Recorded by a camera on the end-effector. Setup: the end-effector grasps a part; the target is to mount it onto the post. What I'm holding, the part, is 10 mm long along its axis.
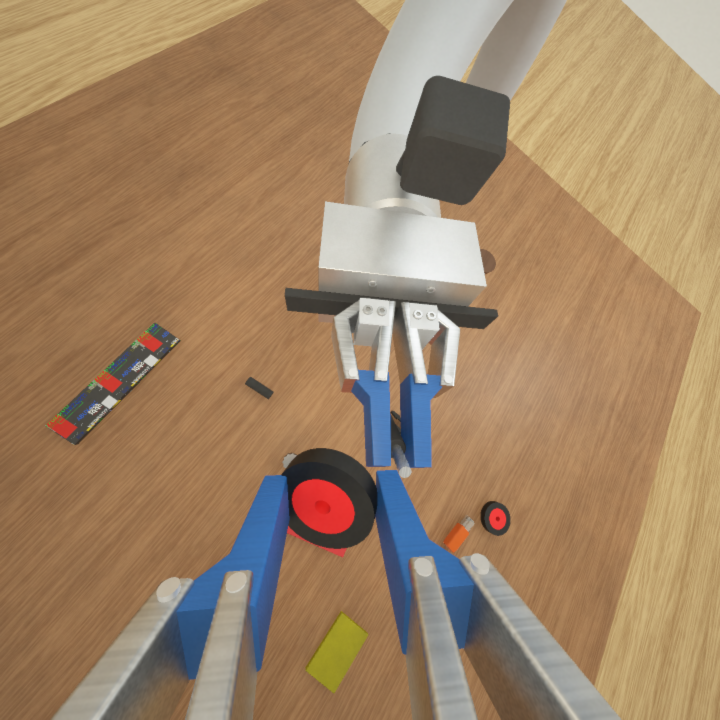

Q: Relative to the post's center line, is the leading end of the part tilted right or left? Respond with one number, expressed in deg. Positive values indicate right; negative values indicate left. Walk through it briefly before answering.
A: Leading end at (330, 489)
10 mm back along its center line: (322, 507)
If it were straight, that would be at (330, 507)
The difference has a component of 8.5 px left
At about 2.6 px/mm, that's 8.5 / 2.6 = 3.3 mm
Its tail end leans asin(3.3 / 10) = 19° that way, so its leading end points right
=> 19

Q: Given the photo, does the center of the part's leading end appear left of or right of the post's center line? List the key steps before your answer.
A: Leading end at (330, 489), post at (405, 472)
Gap along the axis ≈ 6.8 mm
Pushed straight on, it lands at (330, 478)
Its miss has a component of 74.3 px left
Scale that way ≈ 2.22 px/mm
Offset = 74.3 / 2.22 = 33.5 mm
=> left
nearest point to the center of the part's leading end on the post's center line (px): (409, 482)
